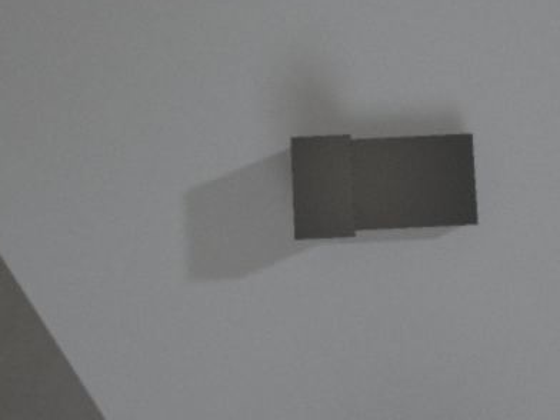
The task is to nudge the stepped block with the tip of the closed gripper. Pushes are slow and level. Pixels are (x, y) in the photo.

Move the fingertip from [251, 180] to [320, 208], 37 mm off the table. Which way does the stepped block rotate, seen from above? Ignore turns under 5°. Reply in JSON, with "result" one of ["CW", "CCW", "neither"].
{"result": "CCW"}
